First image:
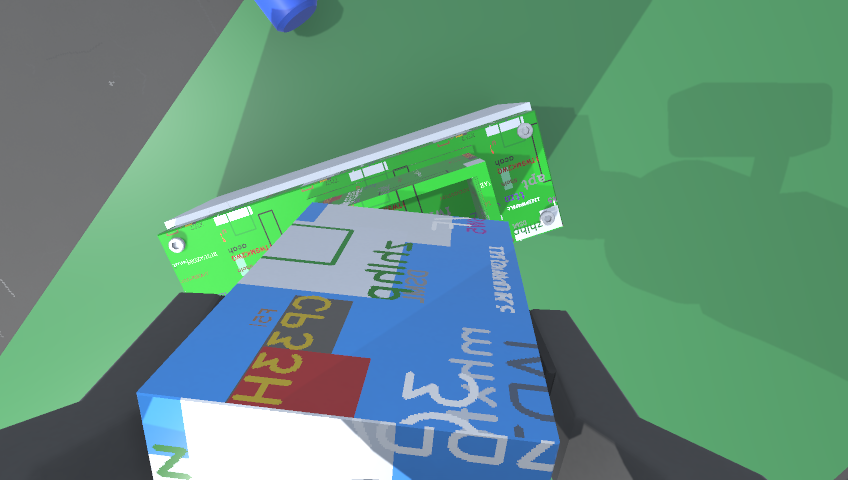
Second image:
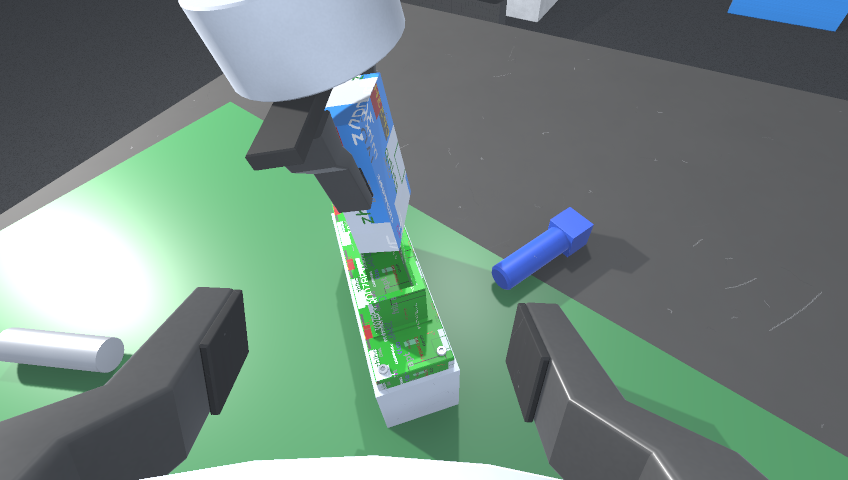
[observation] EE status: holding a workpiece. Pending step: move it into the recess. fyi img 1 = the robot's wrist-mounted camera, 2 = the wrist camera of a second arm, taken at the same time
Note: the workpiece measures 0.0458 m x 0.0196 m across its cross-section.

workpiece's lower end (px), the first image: [406, 249]
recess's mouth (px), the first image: [407, 241]
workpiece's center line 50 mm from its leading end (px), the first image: [368, 388]
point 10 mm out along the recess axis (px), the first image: [408, 250]
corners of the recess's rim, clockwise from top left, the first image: [312, 229], [477, 175], [499, 252], [341, 303]
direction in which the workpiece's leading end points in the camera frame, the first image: [0.08, -0.39, 0.92]
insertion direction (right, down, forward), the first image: [-0.07, -0.25, 0.97]
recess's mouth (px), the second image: [383, 254]
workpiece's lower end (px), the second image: [387, 220]
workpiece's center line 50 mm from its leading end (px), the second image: [358, 133]
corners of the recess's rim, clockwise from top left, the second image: [353, 227], [392, 217], [417, 284], [372, 297]
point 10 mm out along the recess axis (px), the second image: [381, 243]
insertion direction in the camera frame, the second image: [0.05, 0.63, 0.78]
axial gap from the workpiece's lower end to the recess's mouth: 27.3 mm
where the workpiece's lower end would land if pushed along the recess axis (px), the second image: [392, 253]
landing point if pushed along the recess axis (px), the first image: [403, 224]
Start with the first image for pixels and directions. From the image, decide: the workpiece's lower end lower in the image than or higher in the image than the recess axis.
higher
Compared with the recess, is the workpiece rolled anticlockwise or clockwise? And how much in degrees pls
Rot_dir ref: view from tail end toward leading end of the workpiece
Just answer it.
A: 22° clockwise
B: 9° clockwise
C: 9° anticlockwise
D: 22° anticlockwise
A
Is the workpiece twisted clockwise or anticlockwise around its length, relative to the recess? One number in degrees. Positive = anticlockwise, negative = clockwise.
-22
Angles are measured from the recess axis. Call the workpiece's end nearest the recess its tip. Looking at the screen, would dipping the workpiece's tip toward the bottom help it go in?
Yes
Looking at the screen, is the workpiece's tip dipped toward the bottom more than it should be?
No
